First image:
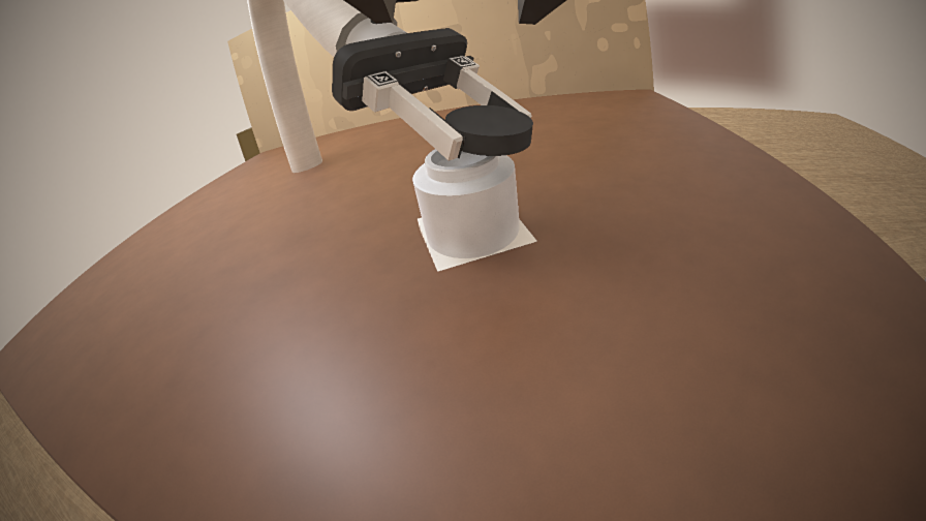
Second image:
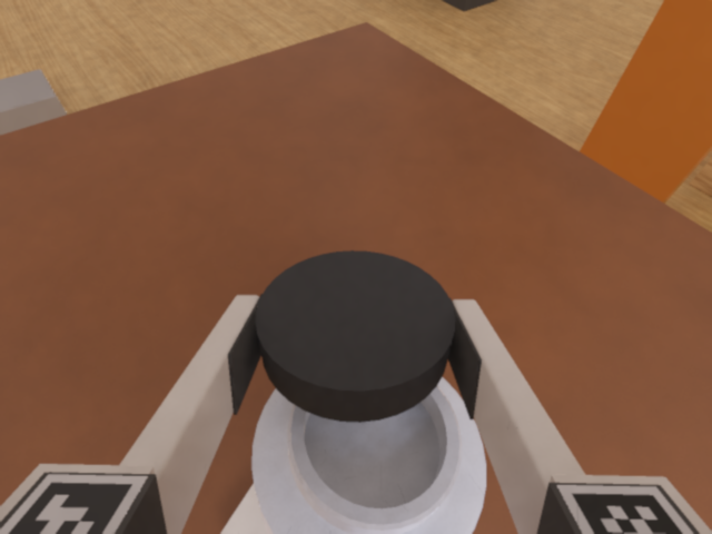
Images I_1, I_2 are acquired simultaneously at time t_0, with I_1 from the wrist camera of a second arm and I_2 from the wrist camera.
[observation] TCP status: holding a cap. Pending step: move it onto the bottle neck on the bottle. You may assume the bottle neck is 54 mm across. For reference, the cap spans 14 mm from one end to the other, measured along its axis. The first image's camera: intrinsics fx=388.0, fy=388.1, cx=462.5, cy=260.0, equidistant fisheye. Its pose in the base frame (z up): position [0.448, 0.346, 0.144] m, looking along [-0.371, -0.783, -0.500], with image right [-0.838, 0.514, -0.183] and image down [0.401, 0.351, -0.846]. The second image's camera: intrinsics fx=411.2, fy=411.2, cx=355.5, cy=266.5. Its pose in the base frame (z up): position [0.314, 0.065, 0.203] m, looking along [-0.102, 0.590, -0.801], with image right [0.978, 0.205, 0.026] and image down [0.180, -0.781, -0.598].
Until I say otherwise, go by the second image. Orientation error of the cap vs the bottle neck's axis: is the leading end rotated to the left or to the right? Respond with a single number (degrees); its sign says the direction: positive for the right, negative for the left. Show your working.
Leading end at [355, 339]
10 mm back along its center line: [355, 316]
If it were straight, that would be at [358, 320]
The difference has a component of 3.5 px to the left
At about 3.28 px/mm, that's 3.5 / 3.28 = 1.1 mm
Its back end leans asin(1.1 / 10) = 6° that way, so its leading end points to the right
Final answer: 6

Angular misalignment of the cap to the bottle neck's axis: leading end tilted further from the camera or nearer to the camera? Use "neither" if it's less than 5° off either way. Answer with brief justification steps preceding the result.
Leading end at [355, 339]
10 mm back along its center line: [355, 316]
If it were straight, that would be at [358, 320]
The difference has a component of 3.3 px further from the camera
At about 2.64 px/mm, that's 3.3 / 2.64 = 1.2 mm
Its back end leans asin(1.2 / 10) = 7° that way, so its leading end points nearer to the camera
Final answer: Nearer

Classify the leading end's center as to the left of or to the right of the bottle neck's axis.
Left

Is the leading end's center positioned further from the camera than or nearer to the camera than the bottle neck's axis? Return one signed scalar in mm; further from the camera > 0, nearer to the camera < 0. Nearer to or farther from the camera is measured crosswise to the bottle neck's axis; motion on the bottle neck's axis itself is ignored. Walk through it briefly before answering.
The second image: leading end at [355, 339], bottle neck at [376, 427]
The first image: leading end at [488, 137], bottle neck at [460, 153]
Let g be the gap along the axis, d the offset away from the second image's camera, and s the offset to the right in the second image
s ≈ -12.5 mm
In the second image it looks 22.8 mm out along the axis: 0.41 g + 0.91 d + 0.1 s = 22.8
In the first image it looks 8.2 mm out along the axis: 0.92 g - 0.34 d - 0.18 s = 8.2
Solving: g = 13.9 mm, d = 20.2 mm
Final answer: 20.2
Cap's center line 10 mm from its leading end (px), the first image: [488, 124]
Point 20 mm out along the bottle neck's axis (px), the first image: [456, 128]
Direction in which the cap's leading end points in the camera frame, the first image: [-0.01, 0.75, 0.66]
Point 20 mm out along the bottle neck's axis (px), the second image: [385, 397]
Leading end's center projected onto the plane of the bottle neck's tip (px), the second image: [351, 362]
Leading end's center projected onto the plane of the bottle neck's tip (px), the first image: [490, 155]
